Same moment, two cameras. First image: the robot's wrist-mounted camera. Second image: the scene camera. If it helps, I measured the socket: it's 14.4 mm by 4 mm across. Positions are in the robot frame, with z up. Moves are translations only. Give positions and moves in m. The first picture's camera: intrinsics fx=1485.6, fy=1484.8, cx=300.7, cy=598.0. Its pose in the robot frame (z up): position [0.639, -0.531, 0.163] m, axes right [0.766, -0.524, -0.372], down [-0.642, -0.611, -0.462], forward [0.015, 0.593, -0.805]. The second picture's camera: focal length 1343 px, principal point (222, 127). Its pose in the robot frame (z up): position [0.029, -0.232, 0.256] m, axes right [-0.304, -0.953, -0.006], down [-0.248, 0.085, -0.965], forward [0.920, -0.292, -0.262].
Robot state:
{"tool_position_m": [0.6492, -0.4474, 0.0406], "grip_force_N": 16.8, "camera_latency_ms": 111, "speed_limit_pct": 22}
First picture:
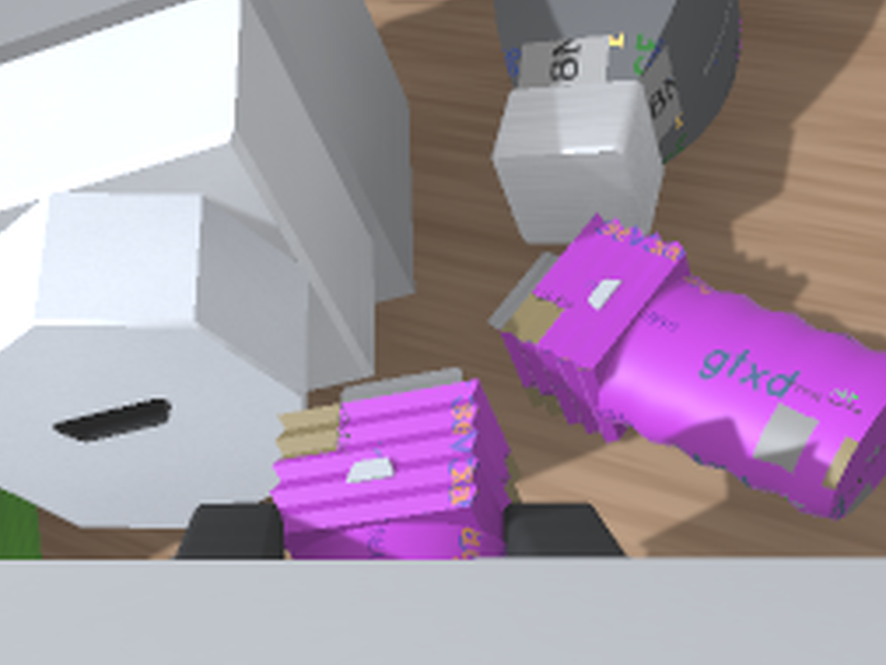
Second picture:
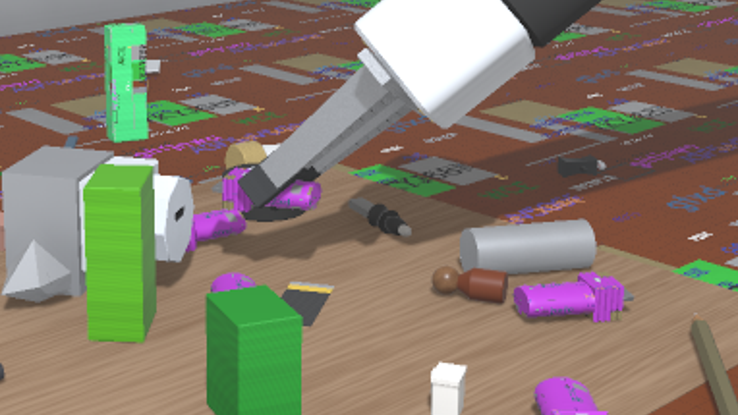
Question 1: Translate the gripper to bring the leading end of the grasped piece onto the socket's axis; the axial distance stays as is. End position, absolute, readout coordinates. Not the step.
[0.6191, -0.4262, 0.0371]
